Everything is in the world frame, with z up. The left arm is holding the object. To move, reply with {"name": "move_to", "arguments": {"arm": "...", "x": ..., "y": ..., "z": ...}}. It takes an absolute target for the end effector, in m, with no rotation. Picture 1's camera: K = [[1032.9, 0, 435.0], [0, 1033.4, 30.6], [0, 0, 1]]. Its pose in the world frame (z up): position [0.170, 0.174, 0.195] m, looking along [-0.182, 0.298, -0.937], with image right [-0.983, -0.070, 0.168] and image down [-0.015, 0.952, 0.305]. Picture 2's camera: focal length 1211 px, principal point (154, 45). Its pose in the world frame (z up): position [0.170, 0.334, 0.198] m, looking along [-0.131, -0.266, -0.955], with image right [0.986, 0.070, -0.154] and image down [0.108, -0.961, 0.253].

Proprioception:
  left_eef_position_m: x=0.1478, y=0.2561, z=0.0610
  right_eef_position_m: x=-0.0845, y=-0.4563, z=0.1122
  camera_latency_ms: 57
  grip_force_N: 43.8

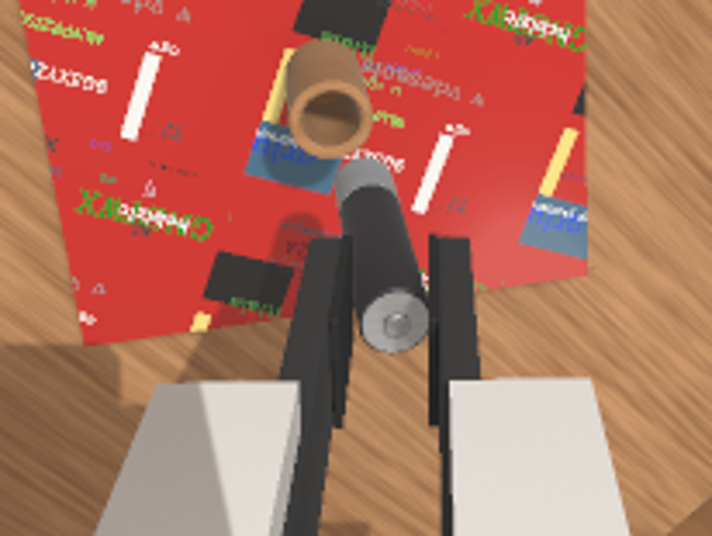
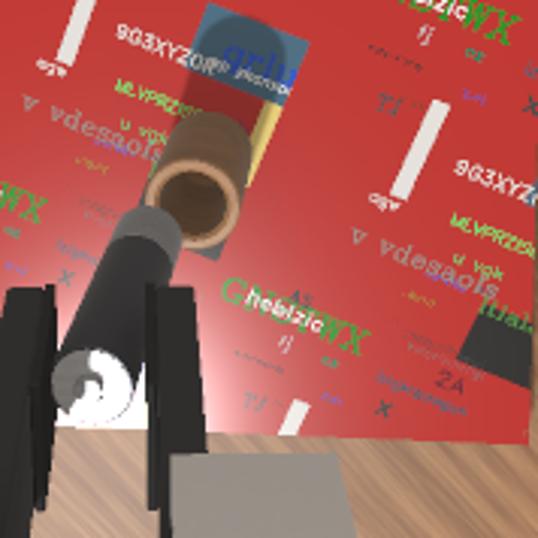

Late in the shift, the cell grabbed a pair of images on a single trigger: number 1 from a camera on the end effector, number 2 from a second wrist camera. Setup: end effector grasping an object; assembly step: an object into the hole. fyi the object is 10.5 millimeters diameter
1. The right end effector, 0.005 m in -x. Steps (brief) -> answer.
Now at x=-0.0845, y=-0.4563, z=0.1122
Move by x=-0.0050, y=0.0000, z=0.0000
x: -0.0845 - 0.0050 = -0.0895
y: -0.4563 + 0.0000 = -0.4563
z: 0.1122 + 0.0000 = 0.1122
=> {"name": "move_to", "arguments": {"arm": "right", "x": -0.0895, "y": -0.4563, "z": 0.1122}}

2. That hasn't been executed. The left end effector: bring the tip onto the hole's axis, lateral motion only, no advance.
{"name": "move_to", "arguments": {"arm": "left", "x": 0.1520, "y": 0.2531, "z": 0.0610}}
